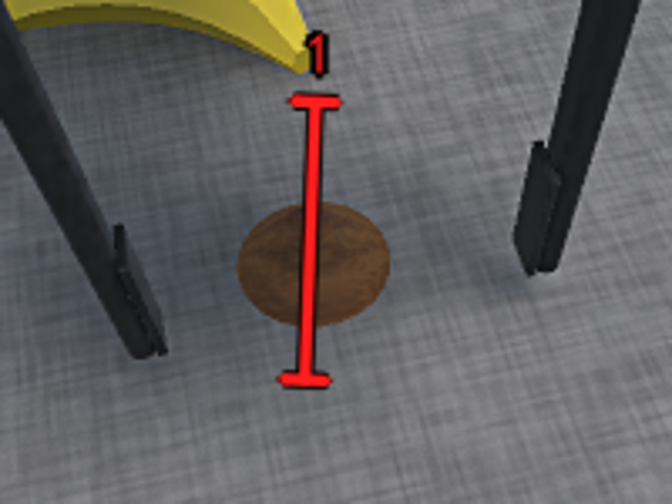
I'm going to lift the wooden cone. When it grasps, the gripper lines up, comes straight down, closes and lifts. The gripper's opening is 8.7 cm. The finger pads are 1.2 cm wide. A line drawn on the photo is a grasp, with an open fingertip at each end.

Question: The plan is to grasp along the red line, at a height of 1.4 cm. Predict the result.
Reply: It slips out of the fingers as they lift.
